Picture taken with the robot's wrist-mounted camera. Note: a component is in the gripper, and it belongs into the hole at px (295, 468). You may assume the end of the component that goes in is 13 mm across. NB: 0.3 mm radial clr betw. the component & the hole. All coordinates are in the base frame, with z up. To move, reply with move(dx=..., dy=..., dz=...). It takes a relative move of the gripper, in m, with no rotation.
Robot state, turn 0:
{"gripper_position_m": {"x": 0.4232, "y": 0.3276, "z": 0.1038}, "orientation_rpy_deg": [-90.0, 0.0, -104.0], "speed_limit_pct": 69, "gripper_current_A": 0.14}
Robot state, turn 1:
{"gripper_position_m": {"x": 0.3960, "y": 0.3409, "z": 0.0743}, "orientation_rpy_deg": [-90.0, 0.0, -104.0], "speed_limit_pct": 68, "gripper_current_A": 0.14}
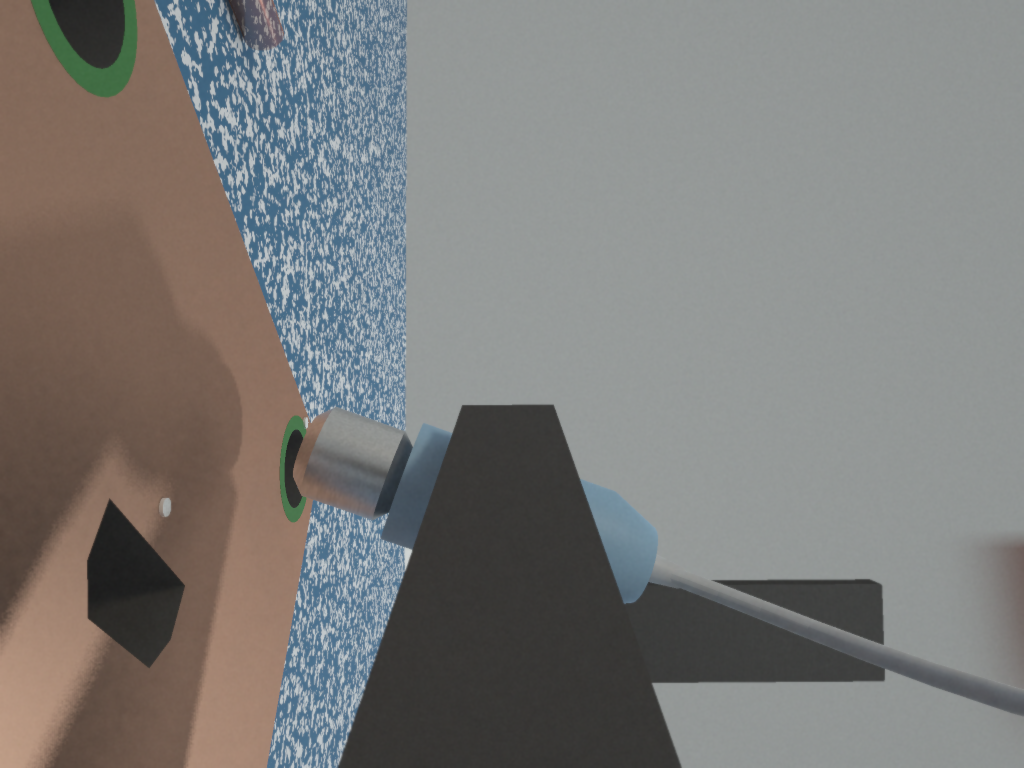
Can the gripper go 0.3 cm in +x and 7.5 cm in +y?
move(dx=0.0030, dy=0.0750, dz=0.0000)
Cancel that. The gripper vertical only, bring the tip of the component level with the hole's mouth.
move(dx=0.0000, dy=0.0000, dz=-0.0091)
